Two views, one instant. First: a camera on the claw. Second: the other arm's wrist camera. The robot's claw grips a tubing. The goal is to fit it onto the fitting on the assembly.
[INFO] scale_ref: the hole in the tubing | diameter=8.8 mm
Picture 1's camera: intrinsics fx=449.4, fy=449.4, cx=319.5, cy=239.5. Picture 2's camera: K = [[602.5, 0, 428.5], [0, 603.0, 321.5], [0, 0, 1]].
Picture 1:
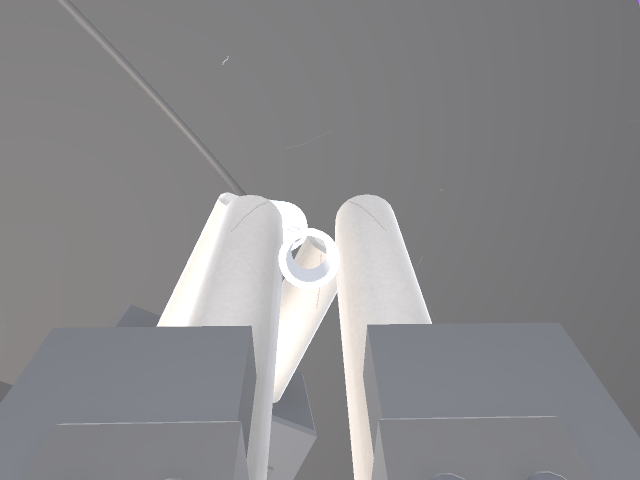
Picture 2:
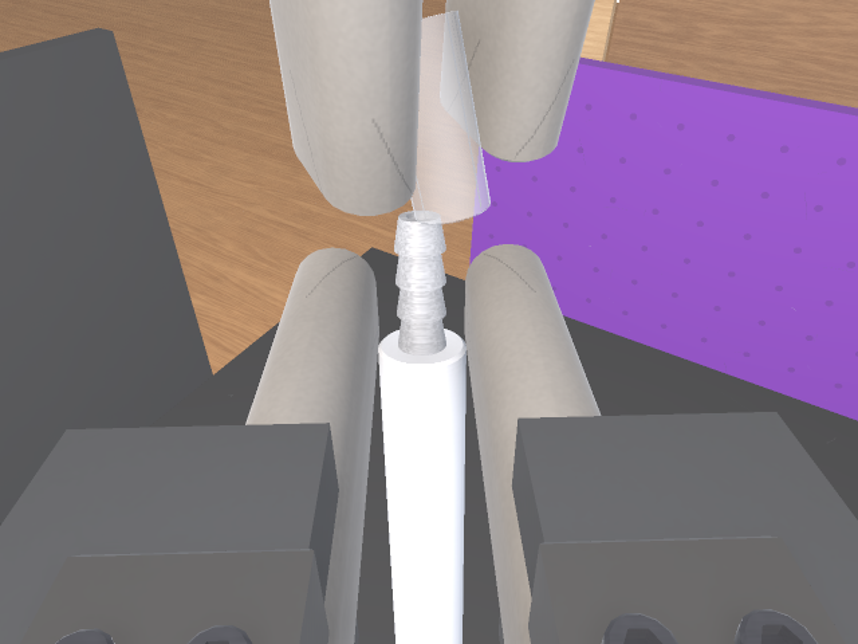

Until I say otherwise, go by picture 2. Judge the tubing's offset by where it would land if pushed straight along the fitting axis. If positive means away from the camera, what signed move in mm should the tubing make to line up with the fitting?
+2.1 mm
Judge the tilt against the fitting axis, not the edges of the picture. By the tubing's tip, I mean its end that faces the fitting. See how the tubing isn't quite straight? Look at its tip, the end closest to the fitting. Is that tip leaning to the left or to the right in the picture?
Right
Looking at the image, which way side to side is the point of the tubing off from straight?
Right
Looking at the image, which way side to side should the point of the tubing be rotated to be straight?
Left
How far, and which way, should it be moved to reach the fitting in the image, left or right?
5.2 mm left
